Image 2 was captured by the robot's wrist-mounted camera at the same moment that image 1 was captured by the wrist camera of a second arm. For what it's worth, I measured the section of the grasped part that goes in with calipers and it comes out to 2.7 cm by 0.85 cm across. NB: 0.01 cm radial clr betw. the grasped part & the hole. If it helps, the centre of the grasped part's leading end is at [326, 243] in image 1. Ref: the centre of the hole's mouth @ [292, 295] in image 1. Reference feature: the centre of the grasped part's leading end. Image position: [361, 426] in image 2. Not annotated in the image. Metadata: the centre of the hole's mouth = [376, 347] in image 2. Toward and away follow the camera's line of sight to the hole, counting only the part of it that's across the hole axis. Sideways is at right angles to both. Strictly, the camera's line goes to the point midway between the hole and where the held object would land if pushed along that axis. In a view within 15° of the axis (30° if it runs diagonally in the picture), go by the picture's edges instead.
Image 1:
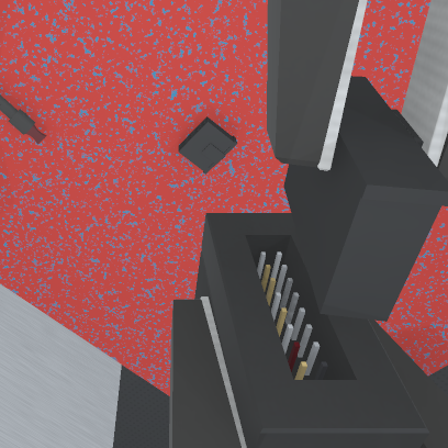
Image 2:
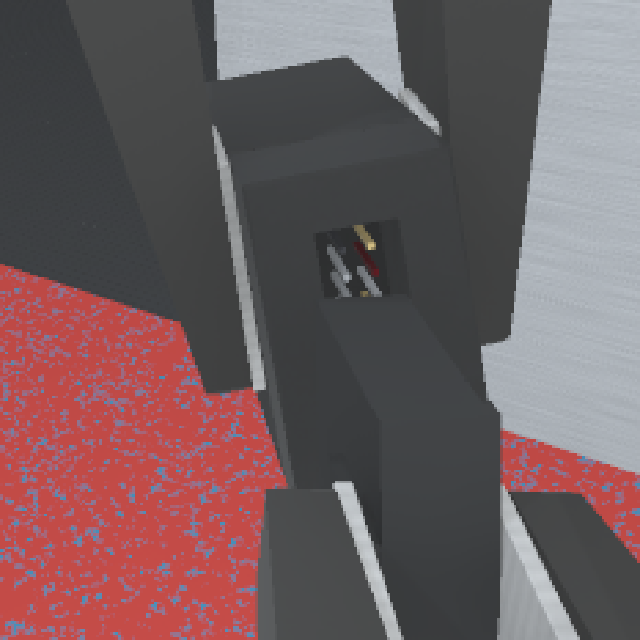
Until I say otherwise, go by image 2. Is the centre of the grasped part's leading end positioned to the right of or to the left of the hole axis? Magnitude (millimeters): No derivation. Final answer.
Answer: 5 mm left
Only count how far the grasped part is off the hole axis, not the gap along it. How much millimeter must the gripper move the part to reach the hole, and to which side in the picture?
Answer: 5 mm to the right
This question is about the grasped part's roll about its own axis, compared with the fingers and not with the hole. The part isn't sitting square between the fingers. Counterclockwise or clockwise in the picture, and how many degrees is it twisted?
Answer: Counterclockwise, 4.0°
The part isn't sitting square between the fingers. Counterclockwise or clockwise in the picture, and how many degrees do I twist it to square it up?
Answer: Clockwise, 4.0°
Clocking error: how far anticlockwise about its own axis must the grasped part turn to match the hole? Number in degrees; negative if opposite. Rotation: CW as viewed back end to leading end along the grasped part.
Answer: 8.0
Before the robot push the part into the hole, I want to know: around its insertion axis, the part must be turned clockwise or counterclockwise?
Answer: Counterclockwise
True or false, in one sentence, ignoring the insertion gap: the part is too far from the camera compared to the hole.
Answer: True, it is too far from the camera.
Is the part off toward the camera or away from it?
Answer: away
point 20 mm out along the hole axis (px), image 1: [319, 203]
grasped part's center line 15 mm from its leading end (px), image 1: [350, 168]
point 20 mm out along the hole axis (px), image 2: [440, 457]
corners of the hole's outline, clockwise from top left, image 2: [313, 233], [398, 217], [436, 458], [354, 473]
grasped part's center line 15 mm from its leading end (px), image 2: [408, 524]
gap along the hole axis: 9 mm
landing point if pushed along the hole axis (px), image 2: [337, 377]
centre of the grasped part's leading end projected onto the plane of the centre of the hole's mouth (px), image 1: [313, 283]
